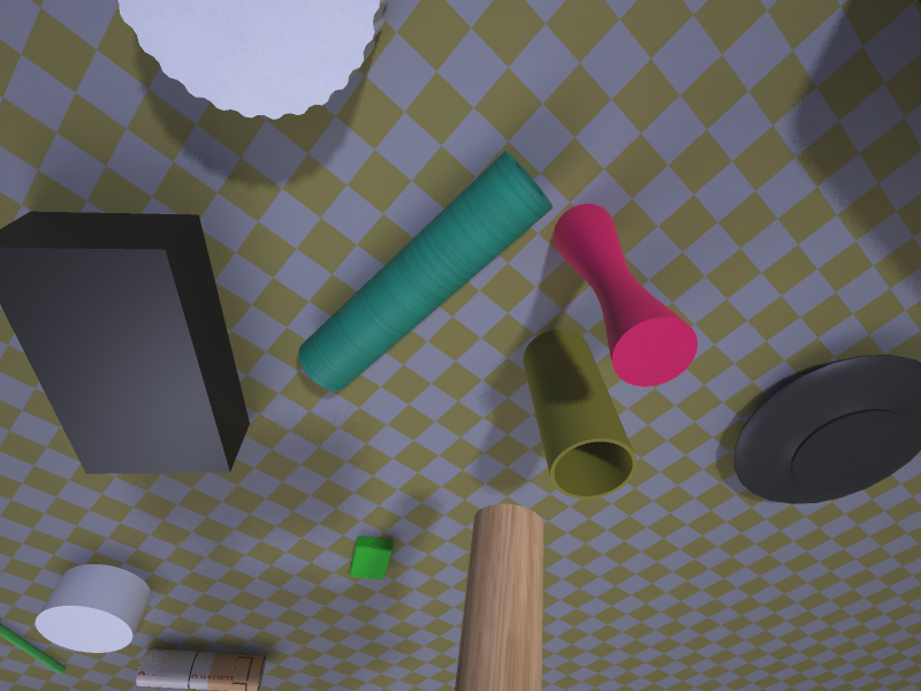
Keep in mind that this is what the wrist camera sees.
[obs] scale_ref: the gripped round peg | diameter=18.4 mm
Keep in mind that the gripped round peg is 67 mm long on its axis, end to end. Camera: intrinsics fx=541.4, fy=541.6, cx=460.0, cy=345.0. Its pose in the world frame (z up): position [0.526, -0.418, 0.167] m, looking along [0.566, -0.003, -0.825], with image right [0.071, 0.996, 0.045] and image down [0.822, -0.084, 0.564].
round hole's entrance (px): (593, 470)
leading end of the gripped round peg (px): (508, 522)
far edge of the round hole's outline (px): (597, 495)
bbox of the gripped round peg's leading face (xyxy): [474, 503, 543, 539]
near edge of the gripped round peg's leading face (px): (500, 503)
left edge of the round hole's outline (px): (554, 477)
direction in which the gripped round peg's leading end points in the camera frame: [0.12, -0.68, 0.73]
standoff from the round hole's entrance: 18 mm
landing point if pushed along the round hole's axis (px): (500, 470)
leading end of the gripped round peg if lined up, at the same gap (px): (610, 521)
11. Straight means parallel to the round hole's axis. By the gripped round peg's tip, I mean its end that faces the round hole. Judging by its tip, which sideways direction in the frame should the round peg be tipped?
Left
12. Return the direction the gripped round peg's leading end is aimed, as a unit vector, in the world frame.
[-0.14, 0.17, -0.98]
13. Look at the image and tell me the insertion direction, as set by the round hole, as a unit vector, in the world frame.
[0.00, 0.00, -1.00]
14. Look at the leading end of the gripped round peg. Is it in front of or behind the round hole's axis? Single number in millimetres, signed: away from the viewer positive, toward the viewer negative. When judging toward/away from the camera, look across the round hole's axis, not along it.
-8
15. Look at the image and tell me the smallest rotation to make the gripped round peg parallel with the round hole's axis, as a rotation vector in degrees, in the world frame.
[-10, -8, 0]
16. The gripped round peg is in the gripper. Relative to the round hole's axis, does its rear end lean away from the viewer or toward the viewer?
away
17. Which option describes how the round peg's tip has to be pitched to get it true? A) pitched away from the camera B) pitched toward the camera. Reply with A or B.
A
